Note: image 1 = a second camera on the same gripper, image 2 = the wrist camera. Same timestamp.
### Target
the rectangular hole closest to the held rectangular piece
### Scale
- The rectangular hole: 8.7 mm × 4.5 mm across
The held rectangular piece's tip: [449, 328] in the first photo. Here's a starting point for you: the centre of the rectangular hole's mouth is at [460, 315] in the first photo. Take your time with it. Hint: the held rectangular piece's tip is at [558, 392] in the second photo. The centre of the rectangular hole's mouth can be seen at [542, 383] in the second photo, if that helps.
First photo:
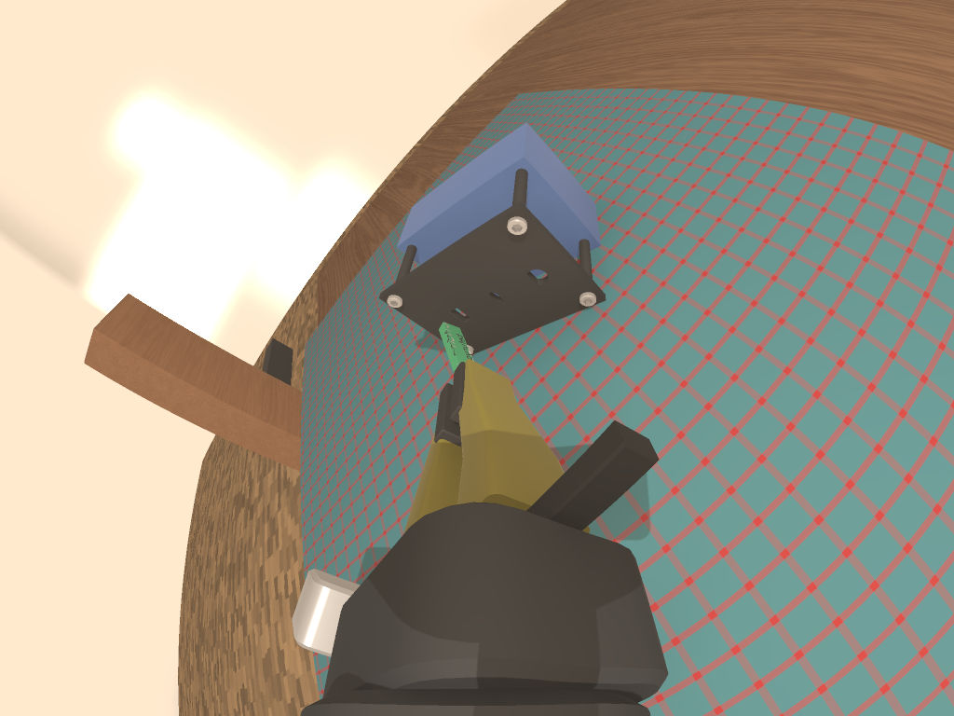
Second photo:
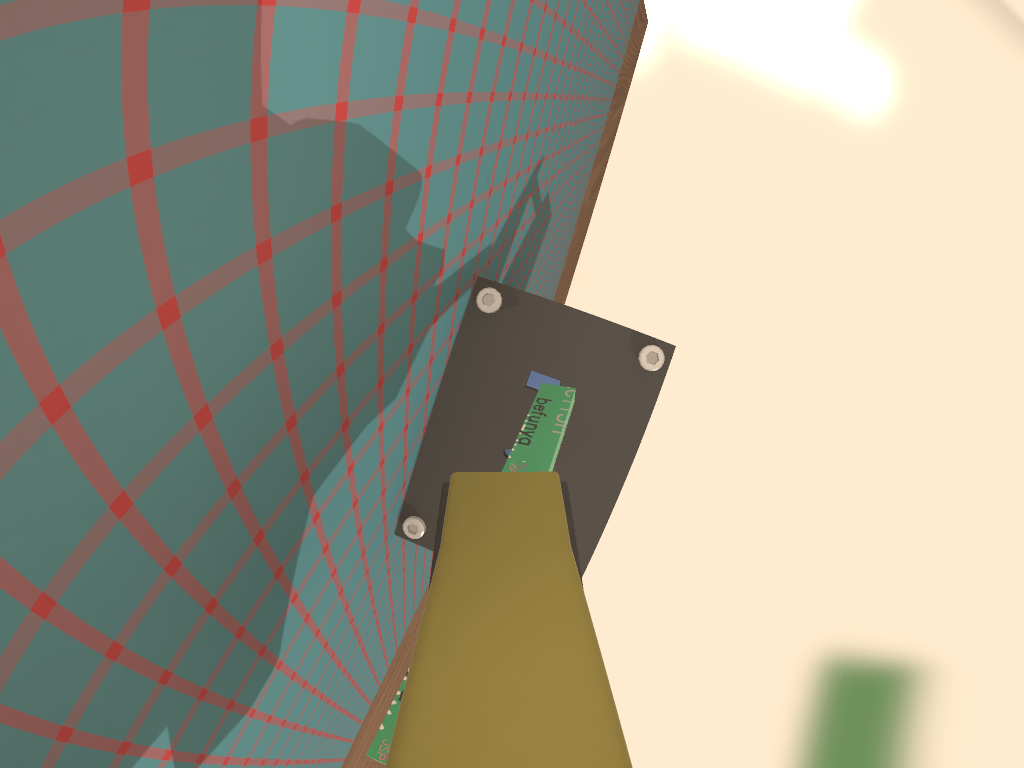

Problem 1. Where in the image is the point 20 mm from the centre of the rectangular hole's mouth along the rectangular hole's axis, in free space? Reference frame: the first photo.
[453, 352]
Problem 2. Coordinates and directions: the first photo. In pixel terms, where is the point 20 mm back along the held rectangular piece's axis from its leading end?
[460, 356]
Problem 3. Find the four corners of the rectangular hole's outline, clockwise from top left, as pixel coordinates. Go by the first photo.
[449, 312], [456, 308], [470, 318], [463, 322]
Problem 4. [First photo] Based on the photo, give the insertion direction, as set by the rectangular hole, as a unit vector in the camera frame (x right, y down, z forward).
[0.13, -0.84, 0.52]
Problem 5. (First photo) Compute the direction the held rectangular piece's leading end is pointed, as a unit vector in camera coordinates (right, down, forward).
[-0.26, -0.60, 0.76]
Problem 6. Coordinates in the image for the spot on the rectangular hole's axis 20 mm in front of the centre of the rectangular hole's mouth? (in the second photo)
[538, 388]
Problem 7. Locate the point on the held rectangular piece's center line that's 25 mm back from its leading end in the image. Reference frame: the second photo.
[532, 459]
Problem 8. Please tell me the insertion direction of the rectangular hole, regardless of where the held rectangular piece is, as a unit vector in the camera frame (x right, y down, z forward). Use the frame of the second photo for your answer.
[0.13, -0.07, 0.99]
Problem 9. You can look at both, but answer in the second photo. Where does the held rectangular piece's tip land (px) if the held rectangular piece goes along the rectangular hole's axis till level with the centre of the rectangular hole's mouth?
[558, 389]
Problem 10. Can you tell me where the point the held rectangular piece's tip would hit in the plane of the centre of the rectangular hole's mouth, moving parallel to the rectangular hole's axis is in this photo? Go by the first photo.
[453, 310]
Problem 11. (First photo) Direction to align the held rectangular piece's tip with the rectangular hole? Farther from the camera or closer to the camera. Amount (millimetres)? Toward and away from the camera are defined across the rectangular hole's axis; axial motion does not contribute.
farther, 2.9 mm
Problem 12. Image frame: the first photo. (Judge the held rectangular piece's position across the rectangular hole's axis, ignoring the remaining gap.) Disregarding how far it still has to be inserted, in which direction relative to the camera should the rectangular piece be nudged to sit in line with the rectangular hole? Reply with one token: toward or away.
away
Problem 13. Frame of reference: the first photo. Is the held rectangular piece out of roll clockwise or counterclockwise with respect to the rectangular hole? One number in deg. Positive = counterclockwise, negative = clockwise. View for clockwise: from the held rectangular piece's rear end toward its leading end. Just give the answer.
13
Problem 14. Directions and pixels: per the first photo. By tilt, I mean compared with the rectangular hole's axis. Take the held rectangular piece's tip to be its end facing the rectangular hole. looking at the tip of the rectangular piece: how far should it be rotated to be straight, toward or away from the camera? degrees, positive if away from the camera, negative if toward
-24°
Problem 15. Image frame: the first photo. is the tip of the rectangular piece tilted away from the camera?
yes
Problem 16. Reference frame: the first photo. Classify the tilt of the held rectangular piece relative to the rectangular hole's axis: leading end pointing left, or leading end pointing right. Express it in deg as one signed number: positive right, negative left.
-18
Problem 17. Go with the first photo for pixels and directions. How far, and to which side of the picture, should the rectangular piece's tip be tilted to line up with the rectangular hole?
18° to the right
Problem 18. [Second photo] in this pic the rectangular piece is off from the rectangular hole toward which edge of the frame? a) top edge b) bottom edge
b
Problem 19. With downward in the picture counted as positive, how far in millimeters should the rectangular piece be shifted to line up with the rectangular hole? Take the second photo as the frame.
-1.6 mm
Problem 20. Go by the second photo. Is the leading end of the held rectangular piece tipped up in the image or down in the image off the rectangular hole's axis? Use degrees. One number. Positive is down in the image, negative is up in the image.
-28
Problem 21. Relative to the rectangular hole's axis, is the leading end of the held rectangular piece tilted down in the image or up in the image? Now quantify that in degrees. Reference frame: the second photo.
up, 28°
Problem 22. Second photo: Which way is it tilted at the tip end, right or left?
right
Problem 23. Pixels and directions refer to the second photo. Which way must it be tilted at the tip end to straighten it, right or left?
left
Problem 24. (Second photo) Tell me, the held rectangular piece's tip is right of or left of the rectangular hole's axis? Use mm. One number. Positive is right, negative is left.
4.3
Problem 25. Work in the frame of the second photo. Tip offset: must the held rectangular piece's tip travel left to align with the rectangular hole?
yes
